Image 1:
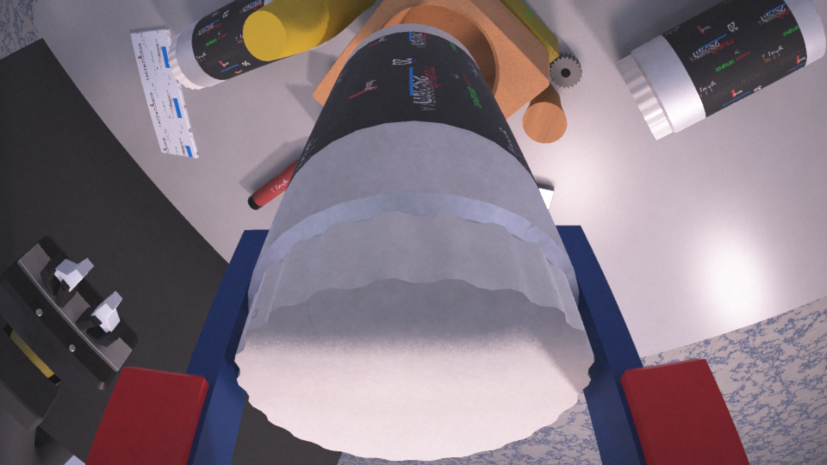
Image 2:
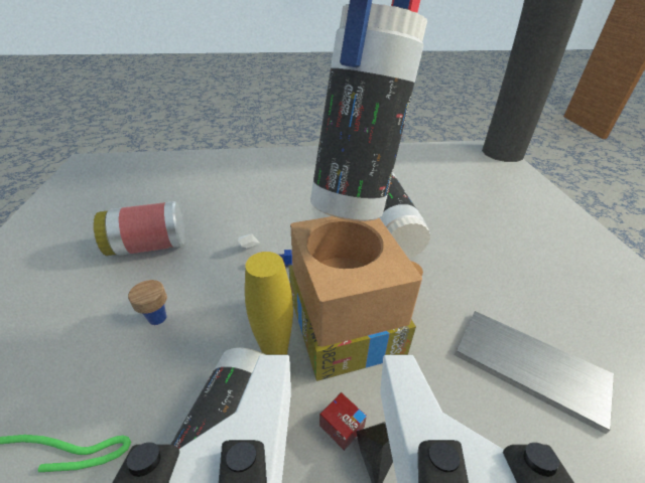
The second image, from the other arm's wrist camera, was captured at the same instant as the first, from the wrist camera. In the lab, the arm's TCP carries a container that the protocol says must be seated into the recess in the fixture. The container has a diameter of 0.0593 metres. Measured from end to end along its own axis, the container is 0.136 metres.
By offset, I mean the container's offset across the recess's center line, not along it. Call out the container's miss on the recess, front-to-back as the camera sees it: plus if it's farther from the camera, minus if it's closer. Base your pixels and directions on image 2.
+1.3 mm

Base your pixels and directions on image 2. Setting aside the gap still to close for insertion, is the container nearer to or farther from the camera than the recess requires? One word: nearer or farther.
farther

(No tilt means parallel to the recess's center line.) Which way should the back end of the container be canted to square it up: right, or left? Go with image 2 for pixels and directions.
It should be canted left.

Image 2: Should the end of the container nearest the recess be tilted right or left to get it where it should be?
right

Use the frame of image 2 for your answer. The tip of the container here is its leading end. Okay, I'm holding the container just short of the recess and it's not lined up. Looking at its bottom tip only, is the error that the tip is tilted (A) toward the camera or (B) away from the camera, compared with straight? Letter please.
A

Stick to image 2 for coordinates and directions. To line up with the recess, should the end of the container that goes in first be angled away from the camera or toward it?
away

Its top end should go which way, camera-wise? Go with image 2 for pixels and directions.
Toward the camera.
